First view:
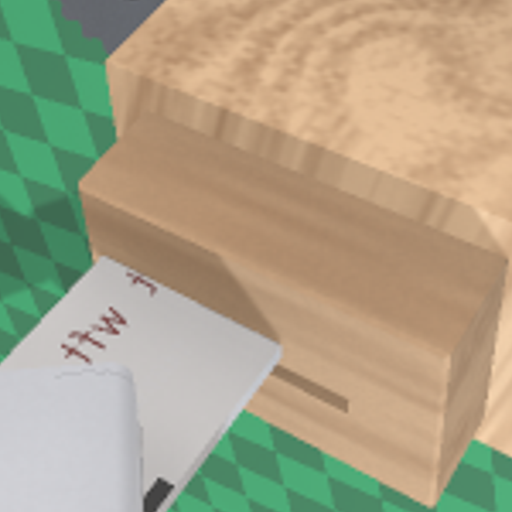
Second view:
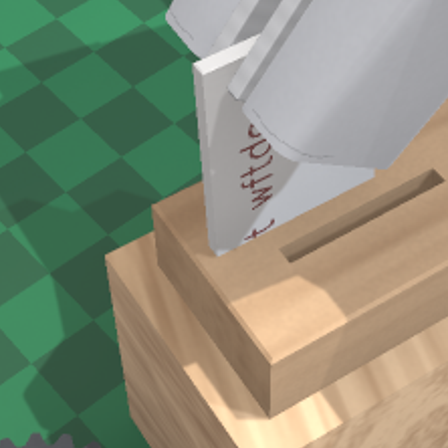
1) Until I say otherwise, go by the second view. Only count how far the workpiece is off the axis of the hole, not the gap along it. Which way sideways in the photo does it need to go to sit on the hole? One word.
right

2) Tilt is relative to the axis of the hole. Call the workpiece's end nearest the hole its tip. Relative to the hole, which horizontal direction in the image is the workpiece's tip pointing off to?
Right

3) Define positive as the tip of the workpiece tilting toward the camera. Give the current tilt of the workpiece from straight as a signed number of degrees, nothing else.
2

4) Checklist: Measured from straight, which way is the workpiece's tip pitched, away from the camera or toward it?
The tip is pitched 2° toward the camera.

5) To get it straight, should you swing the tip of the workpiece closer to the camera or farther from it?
farther
